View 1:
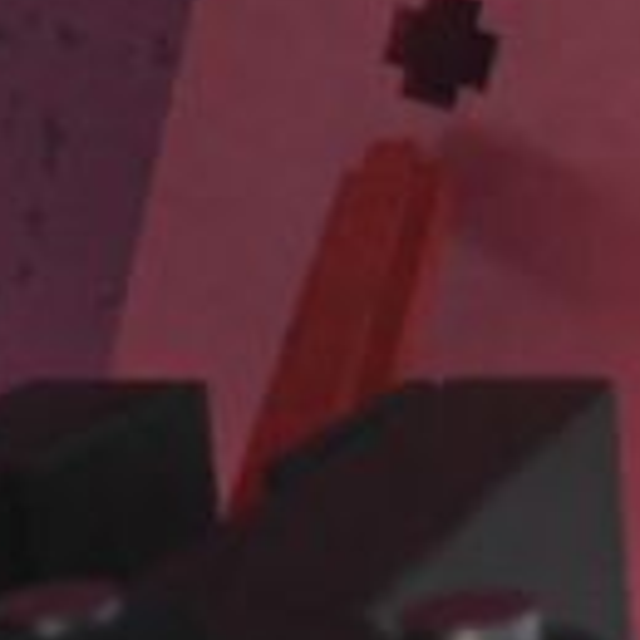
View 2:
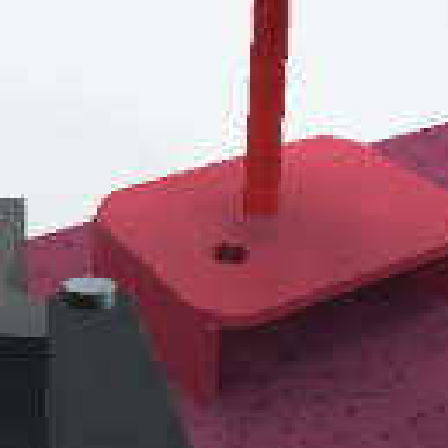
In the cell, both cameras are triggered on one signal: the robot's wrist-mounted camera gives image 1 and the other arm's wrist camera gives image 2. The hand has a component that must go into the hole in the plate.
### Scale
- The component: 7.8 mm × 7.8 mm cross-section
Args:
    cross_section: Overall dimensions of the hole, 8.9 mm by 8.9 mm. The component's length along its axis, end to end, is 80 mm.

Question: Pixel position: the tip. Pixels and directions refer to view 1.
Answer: (398, 189)
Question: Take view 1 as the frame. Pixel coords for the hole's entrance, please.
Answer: (440, 48)
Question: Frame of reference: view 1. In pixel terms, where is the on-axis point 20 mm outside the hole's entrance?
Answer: (341, 65)
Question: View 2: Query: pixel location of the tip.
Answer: (260, 213)
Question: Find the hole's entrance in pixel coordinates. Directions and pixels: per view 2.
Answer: (230, 253)
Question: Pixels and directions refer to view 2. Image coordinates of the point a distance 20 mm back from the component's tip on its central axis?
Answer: (264, 130)
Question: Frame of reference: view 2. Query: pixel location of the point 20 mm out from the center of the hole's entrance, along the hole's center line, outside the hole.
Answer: (237, 180)
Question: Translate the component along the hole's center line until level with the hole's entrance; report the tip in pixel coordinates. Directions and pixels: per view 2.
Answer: (257, 238)
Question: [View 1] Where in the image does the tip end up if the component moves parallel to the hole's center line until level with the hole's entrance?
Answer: (431, 179)
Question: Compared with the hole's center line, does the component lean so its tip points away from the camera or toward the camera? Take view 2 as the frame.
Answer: Toward
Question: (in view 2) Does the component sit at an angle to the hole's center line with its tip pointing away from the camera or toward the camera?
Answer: Toward
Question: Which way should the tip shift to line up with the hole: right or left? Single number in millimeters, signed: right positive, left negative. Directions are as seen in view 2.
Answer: -6
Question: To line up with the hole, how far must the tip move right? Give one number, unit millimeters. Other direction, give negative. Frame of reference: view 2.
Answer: -6
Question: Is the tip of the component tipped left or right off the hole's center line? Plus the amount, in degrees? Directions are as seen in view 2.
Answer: 3 degrees right
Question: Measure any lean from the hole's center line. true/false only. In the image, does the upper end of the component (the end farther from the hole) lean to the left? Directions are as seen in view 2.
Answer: true
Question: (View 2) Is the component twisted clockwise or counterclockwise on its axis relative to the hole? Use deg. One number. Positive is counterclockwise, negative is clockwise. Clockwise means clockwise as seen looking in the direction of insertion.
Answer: +18
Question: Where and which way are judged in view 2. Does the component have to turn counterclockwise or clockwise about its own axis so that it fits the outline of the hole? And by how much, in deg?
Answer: 18 degrees clockwise
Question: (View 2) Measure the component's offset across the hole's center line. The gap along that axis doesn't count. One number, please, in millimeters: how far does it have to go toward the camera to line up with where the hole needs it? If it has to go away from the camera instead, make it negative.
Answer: +8 mm
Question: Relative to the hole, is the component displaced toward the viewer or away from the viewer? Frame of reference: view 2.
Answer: Away from the viewer
